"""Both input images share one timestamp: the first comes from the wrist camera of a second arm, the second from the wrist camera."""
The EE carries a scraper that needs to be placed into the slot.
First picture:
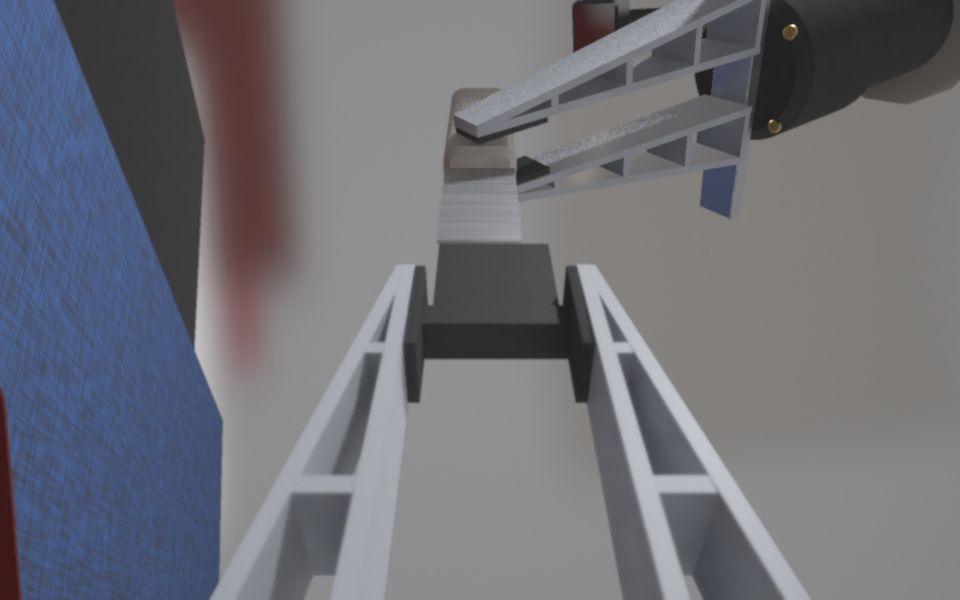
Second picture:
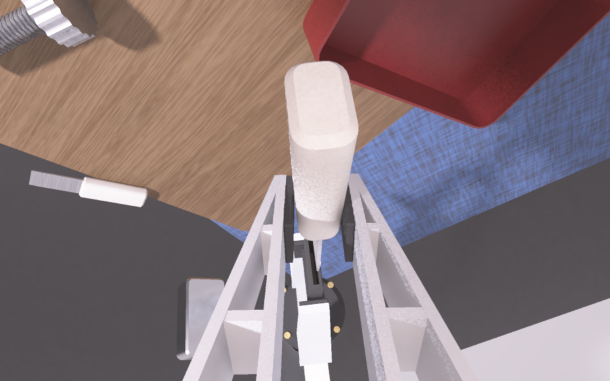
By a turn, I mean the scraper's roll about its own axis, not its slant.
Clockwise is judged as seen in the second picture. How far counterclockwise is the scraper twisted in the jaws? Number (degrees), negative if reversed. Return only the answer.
+6
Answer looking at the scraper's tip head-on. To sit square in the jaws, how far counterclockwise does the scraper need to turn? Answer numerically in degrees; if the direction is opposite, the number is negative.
+6
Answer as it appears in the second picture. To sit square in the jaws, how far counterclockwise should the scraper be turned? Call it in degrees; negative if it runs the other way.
-6
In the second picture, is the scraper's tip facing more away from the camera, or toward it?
Away
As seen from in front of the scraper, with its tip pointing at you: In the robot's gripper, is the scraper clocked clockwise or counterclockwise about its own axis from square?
Clockwise
